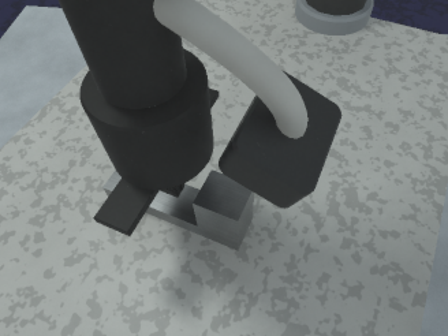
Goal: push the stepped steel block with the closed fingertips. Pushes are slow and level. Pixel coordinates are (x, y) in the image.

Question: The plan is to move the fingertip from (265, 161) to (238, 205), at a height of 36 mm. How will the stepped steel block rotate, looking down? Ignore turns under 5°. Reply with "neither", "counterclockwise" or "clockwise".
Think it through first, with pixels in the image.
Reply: In the image, it goes mostly down.
The center of mass is at (194, 204). Projected to the push's height, it's at (191, 193).
The push's line passes right of the center of mass.
Pushing down, right of the center of mass, turns it clockwise.
Answer: clockwise
